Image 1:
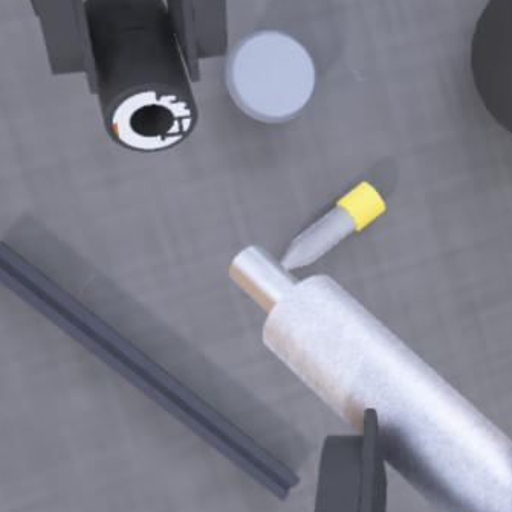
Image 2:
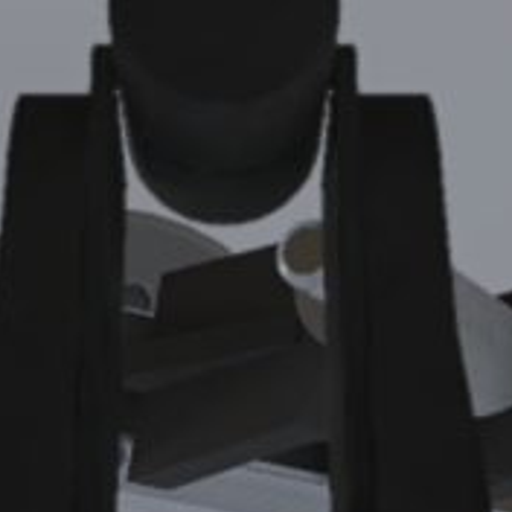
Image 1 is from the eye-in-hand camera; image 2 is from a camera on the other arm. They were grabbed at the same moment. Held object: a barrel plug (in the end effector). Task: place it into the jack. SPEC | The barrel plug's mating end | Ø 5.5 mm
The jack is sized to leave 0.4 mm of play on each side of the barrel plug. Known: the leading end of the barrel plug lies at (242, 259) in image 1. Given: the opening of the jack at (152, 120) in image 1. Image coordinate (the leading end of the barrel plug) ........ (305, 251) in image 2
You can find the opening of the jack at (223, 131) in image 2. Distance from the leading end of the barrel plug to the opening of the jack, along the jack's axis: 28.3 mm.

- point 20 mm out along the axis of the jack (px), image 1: (179, 225)
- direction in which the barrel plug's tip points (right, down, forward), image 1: [-0.71, -0.60, 0.37]
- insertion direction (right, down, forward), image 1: [-0.34, -0.77, 0.54]
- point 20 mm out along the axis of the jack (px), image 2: (223, 210)
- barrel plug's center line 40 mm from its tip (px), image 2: (469, 351)
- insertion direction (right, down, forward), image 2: [0.00, -0.41, -0.91]
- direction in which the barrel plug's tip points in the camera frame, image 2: [-0.43, -0.39, -0.82]
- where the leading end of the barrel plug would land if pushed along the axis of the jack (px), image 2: (321, 147)
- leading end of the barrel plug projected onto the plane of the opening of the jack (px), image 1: (197, 109)

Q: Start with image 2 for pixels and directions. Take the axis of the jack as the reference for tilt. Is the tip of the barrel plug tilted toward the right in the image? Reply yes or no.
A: no

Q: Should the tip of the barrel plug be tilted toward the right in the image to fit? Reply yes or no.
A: yes

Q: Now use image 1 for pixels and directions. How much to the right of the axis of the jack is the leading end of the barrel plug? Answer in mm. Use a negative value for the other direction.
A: 6.4

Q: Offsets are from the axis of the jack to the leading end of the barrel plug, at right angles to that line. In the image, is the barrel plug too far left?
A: No
